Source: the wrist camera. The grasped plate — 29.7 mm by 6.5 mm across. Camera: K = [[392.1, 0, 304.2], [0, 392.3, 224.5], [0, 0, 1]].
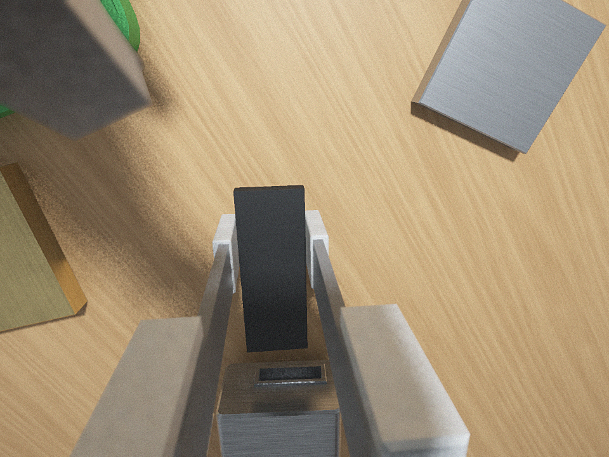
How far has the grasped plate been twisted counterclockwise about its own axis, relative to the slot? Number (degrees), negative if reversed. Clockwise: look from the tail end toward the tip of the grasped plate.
3
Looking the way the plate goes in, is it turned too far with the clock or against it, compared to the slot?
Against it
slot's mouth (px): (290, 373)
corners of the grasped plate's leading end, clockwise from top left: (247, 344), (306, 340), (307, 348), (246, 352)
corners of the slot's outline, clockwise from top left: (259, 368), (320, 366), (322, 378), (258, 380)
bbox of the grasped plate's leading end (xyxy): [246, 340, 307, 352]
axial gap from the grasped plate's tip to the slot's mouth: 17.0 mm
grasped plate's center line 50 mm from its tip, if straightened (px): (272, 255)
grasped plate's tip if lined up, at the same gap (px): (289, 346)
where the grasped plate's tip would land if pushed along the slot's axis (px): (278, 373)
